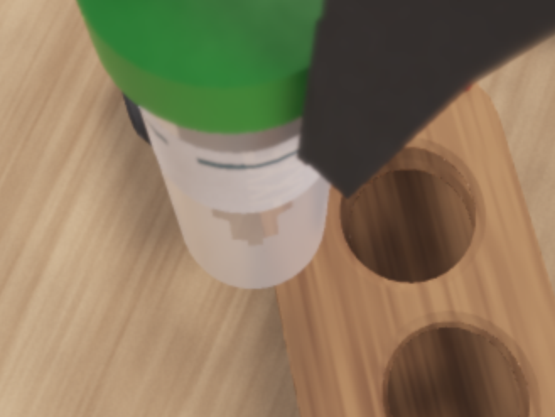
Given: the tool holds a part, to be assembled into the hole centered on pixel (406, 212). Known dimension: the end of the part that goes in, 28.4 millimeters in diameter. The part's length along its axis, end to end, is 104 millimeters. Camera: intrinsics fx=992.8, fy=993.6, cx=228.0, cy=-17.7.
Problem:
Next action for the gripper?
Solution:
Swing the part's upper end 8.0° left and 7.6° down in the image, pivoting on its lower end. Shift the part 29.7 mm right and 3.3 mm up in the image. Then push it straight in.

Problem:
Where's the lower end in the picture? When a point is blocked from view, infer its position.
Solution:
[252, 216]

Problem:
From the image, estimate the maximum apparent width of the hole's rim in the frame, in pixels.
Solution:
140 px

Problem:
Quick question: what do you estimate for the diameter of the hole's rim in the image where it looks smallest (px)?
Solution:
134 px

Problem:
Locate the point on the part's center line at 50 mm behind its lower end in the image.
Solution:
[243, 124]

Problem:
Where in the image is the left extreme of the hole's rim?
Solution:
[339, 214]

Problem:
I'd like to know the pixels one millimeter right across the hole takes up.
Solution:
4.7

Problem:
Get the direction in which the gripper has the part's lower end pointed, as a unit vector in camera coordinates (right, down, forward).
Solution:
[0.05, 0.49, 0.87]

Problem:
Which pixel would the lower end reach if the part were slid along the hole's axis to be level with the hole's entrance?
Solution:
[270, 231]

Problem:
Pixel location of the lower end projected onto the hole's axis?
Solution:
[403, 195]
